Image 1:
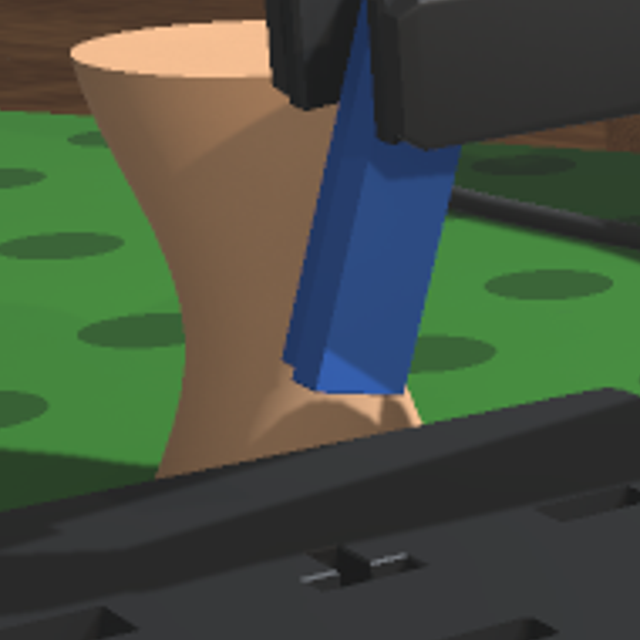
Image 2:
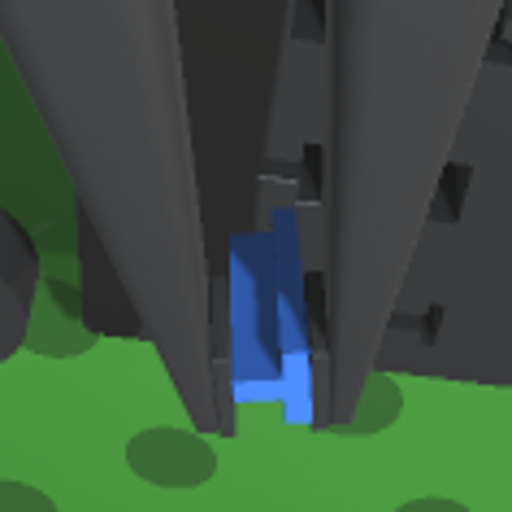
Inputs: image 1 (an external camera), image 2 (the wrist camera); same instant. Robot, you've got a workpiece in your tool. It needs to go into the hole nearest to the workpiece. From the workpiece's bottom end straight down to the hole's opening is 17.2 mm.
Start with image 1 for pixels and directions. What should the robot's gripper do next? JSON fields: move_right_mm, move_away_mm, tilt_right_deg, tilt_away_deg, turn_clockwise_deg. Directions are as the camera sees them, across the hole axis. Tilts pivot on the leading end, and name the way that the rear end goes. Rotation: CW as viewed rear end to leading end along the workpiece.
{"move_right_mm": 1.0, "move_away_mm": -3.4, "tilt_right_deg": -15, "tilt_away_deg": -3, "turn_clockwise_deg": 9}
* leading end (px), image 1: x=326, y=378
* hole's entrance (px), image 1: x=348, y=563
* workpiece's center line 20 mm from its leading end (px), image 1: x=373, y=172
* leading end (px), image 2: x=263, y=241
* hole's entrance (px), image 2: x=292, y=172
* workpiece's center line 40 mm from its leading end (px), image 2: x=271, y=387
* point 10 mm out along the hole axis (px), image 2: x=288, y=215
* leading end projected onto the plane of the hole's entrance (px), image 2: x=271, y=165
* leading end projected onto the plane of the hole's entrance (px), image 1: x=337, y=551
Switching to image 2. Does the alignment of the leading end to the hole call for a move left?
no
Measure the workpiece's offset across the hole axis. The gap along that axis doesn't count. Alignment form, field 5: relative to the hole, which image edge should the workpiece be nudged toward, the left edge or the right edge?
Right edge
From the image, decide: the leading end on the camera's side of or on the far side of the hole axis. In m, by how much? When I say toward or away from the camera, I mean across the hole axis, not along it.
camera's side, 0.001 m
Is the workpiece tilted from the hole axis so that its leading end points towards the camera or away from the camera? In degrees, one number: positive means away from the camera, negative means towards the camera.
15
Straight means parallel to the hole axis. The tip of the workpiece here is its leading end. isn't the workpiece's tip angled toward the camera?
no
